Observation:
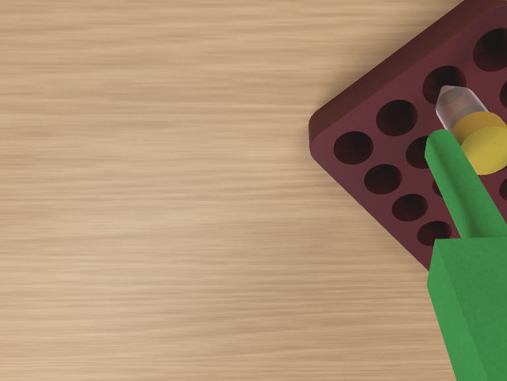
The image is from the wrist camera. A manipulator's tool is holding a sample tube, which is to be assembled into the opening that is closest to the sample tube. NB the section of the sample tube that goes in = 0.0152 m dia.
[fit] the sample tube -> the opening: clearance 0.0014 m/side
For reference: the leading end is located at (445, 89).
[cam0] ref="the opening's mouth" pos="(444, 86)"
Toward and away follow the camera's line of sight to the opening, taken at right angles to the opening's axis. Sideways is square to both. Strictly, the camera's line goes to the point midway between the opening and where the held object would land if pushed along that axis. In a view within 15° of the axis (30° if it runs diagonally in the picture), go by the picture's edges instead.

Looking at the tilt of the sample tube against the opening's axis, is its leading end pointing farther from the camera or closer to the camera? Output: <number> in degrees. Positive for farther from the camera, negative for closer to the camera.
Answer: 0
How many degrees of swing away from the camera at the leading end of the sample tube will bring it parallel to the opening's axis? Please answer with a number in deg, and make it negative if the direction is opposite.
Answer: 0
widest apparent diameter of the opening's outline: 46 px
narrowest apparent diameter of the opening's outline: 37 px
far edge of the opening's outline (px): (454, 101)
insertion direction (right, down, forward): [-0.02, -0.54, 0.84]
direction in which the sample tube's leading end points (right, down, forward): [-0.02, -0.54, 0.84]
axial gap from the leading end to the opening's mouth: 5.3 mm
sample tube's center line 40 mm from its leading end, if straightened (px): (482, 144)
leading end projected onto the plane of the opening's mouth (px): (441, 84)
